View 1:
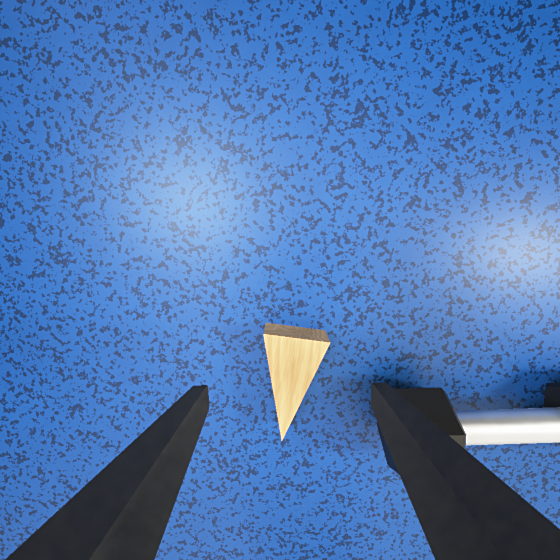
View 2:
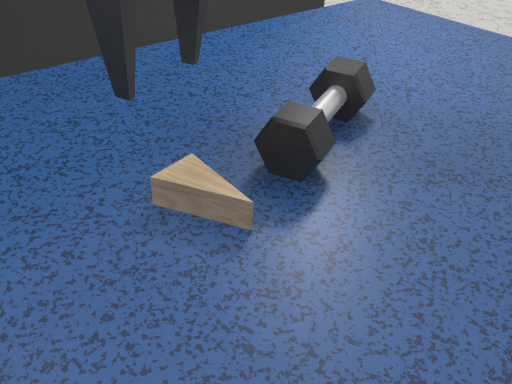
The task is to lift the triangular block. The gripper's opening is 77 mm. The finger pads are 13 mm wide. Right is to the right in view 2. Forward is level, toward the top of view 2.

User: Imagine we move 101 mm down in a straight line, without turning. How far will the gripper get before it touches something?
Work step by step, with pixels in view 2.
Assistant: Path of the gripper's tip: (159, 79) to (166, 187)
Height above the table: 108 mm to 7 mm
Nothing is in the way.
Answer: All the way
